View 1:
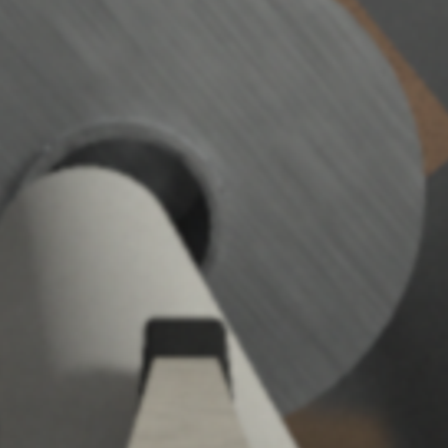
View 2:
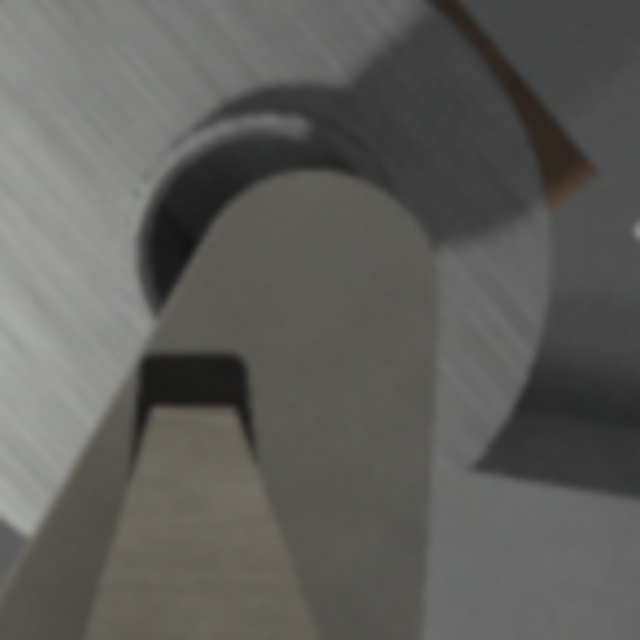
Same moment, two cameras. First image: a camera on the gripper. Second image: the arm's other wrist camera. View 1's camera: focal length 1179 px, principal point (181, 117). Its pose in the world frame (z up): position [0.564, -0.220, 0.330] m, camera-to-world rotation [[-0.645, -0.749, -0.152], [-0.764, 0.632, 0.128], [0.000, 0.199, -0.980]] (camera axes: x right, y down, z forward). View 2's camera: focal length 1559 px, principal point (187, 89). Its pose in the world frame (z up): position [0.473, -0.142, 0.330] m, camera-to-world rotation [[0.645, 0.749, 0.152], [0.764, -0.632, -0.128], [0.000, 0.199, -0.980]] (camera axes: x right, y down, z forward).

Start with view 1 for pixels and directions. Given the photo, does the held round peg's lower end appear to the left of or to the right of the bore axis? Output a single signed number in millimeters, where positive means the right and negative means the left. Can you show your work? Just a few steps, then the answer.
Leading end at (83, 258), bore at (120, 229)
Gap along the axis ≈ 14.6 mm
Pushed straight in, it lands at (90, 231)
Its miss has a component of 29.4 px to the left
Scale that way ≈ 5.85 px/mm
Offset = 29.4 / 5.85 = 5.0 mm
Answer: -5.0
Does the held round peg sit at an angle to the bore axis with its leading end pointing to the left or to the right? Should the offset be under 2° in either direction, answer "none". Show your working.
Leading end at (83, 258)
50 mm back along its center line: (122, 394)
If it were straight, that would be at (48, 392)
The difference has a component of 72.9 px to the right
At about 8.48 px/mm, that's 72.9 / 8.48 = 8.6 mm
Its tail end leans asin(8.6 / 50) = 10° that way, so its leading end points to the left
Answer: left
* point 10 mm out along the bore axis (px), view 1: (117, 247)
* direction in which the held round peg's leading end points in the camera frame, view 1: [-0.17, -0.21, 0.96]
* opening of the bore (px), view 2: (267, 255)
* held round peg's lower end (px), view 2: (317, 290)
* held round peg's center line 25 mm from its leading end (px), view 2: (294, 364)
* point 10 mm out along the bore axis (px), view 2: (271, 280)
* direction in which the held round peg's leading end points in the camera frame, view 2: [0.17, -0.19, 0.97]
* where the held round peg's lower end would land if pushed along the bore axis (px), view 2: (307, 253)
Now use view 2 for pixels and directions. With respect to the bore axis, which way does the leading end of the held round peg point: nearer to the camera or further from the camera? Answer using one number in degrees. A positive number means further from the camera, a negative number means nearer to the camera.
3
